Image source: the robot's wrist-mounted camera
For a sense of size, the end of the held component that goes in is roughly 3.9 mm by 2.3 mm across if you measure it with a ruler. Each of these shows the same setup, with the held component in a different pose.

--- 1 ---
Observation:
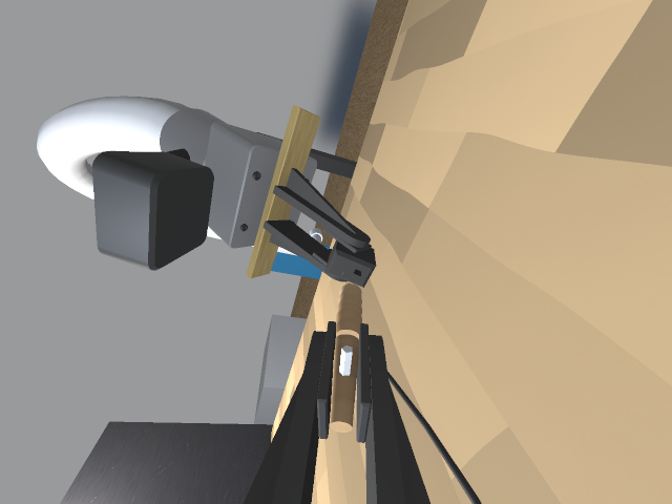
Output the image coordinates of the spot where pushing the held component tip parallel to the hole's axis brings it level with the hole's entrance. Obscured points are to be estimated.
[352, 273]

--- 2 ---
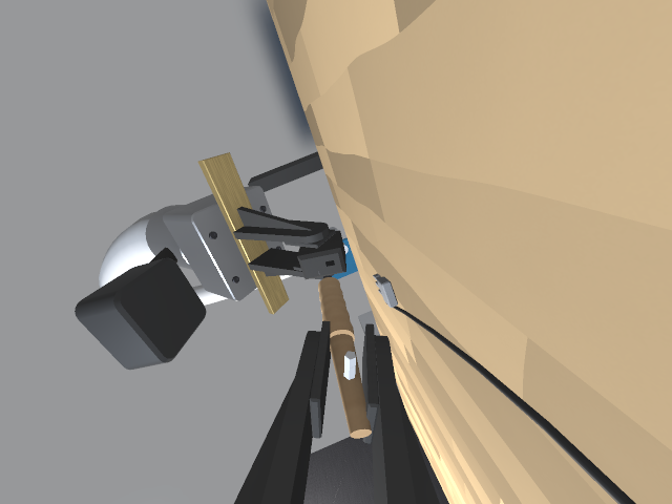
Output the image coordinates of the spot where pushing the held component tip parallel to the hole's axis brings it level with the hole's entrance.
[327, 265]

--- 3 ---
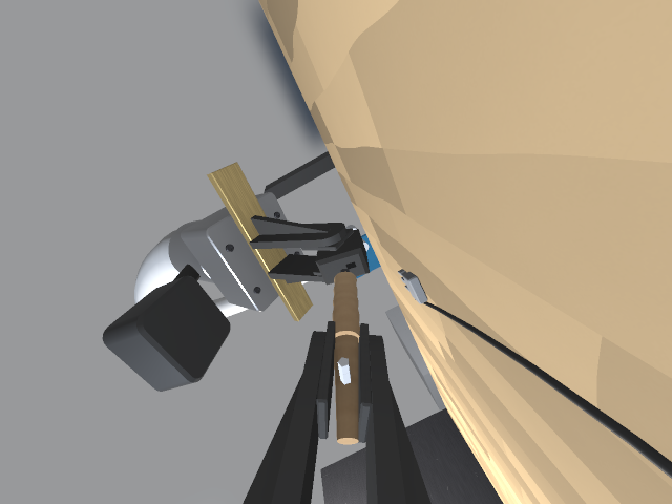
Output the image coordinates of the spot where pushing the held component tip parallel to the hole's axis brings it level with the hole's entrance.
[345, 267]

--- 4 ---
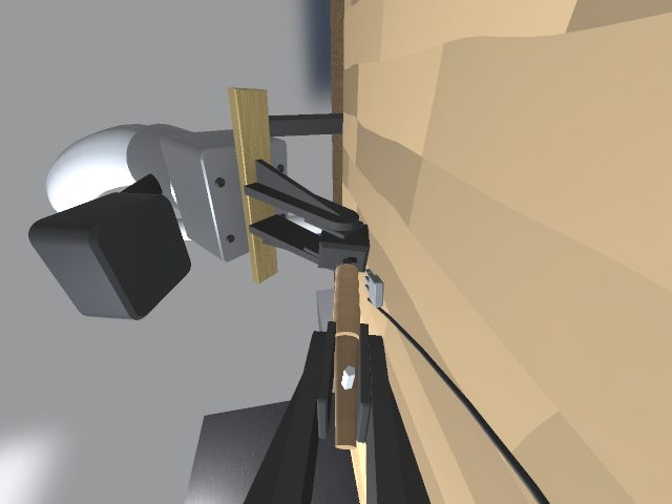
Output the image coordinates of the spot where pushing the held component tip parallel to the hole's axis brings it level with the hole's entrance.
[346, 259]

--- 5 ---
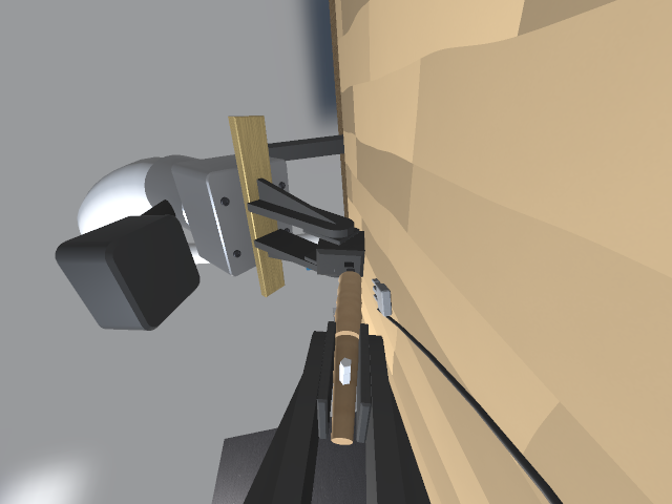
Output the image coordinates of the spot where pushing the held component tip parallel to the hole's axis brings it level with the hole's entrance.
[350, 267]

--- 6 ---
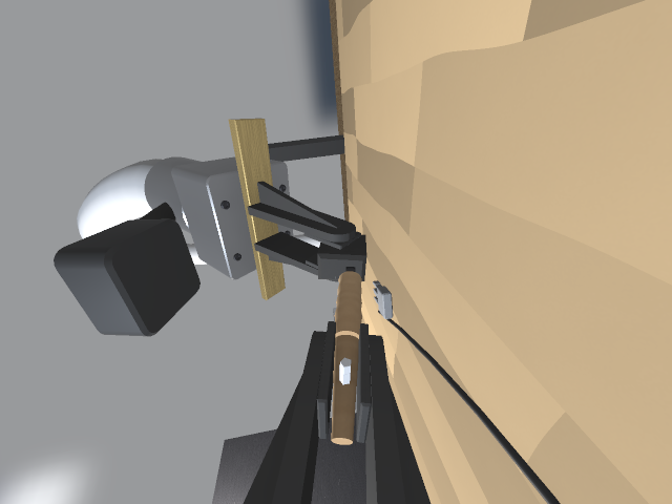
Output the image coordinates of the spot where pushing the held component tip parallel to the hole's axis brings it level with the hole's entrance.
[350, 269]

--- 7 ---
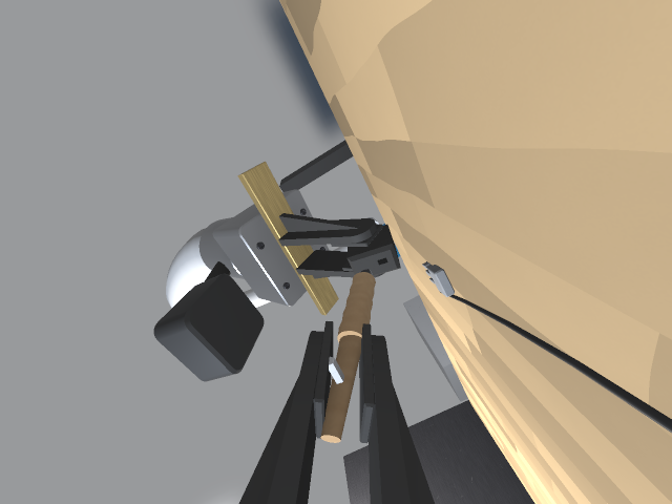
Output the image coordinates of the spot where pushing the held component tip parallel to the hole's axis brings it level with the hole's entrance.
[366, 263]

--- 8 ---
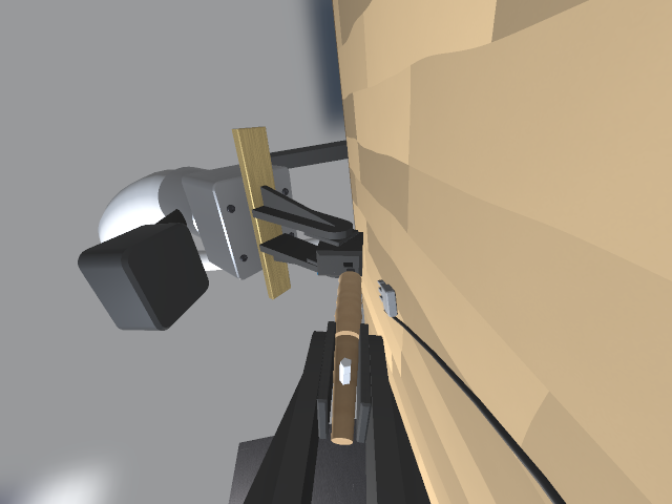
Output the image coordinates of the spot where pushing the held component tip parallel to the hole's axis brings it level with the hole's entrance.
[351, 263]
